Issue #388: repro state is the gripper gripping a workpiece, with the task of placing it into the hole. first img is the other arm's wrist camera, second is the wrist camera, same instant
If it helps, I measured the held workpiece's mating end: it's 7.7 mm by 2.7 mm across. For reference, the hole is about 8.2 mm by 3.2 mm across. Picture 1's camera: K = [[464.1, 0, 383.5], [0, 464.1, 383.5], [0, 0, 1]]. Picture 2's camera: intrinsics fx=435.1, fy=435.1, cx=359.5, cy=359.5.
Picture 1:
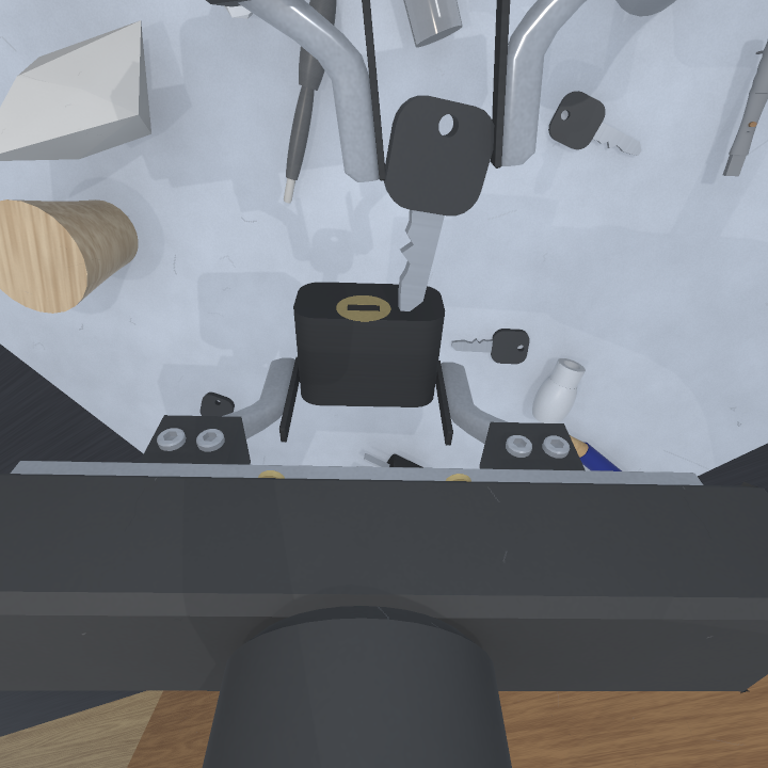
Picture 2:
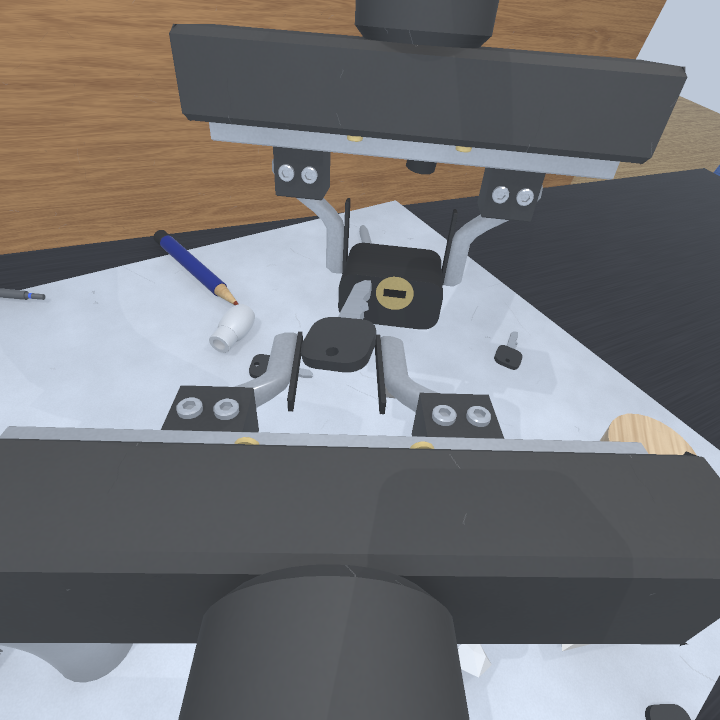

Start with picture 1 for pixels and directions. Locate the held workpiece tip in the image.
[403, 308]
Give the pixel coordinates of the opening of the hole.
[363, 307]
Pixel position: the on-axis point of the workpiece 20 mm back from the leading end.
[422, 225]
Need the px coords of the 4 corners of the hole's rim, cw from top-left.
[347, 304], [379, 305], [380, 311], [347, 310]
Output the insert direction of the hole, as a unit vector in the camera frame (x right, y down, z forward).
[-0.04, 0.80, 0.60]
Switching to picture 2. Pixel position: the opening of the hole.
[394, 293]
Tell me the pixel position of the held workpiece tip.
[368, 283]
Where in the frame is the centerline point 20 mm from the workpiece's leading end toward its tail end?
[352, 316]
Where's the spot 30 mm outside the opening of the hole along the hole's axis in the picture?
[388, 342]
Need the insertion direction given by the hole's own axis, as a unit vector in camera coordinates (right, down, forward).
[0.12, -0.62, 0.77]
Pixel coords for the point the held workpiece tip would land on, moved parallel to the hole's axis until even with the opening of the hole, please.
[368, 280]
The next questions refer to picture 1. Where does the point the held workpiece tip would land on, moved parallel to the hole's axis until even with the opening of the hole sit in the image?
[403, 317]
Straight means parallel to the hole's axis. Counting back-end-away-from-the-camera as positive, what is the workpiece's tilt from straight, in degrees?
5 degrees
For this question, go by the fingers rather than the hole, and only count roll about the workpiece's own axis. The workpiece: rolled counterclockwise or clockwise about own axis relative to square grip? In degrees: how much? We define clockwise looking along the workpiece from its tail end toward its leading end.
9° counterclockwise
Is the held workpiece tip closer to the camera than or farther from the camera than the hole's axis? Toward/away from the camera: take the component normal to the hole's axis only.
closer
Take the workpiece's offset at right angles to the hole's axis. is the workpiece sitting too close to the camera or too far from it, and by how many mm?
too close to the camera, 3.8 mm
